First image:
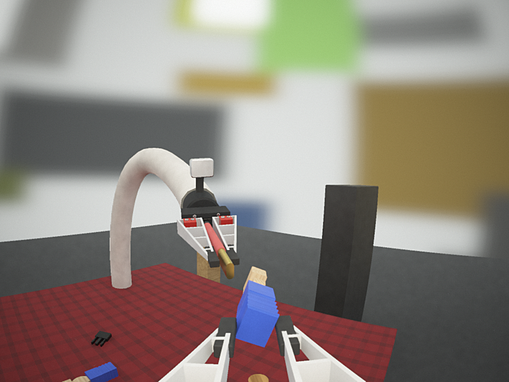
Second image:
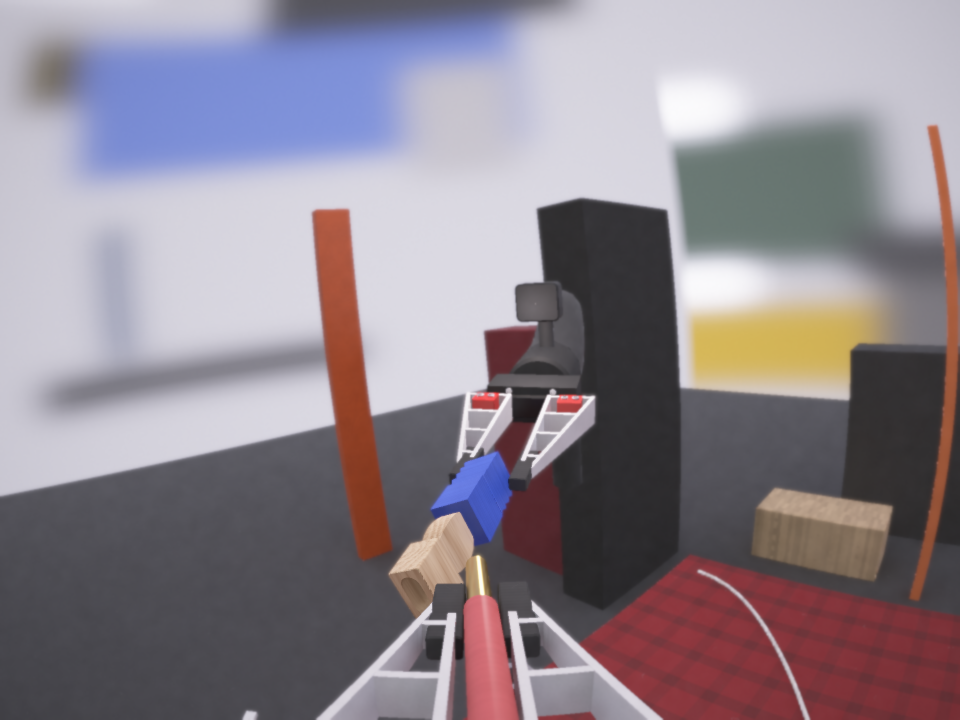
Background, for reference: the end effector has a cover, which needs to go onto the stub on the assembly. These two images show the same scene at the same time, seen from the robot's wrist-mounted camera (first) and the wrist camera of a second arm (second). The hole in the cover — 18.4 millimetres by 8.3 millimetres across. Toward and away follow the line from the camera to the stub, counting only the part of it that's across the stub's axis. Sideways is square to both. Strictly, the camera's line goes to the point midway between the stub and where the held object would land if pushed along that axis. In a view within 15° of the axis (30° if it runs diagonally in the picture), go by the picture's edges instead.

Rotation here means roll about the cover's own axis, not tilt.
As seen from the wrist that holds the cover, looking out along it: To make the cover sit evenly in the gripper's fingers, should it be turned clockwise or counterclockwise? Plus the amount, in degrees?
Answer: 23° counterclockwise
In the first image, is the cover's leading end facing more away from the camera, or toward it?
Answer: away
